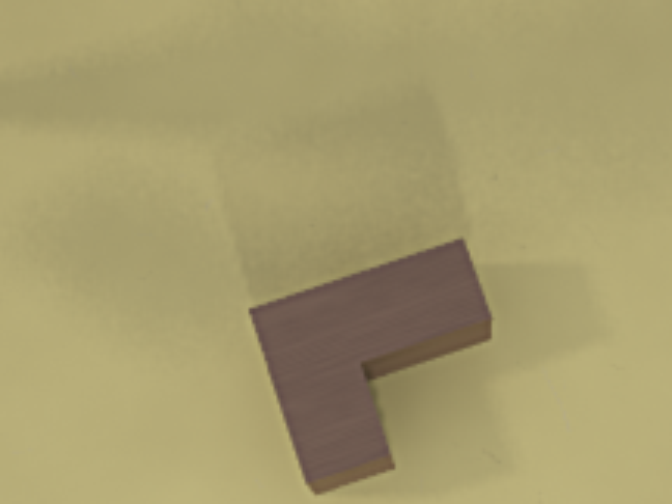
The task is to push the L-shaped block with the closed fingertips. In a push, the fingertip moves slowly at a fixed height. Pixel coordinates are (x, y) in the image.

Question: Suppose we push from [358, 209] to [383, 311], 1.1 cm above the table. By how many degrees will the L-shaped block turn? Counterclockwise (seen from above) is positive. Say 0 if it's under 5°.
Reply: -14
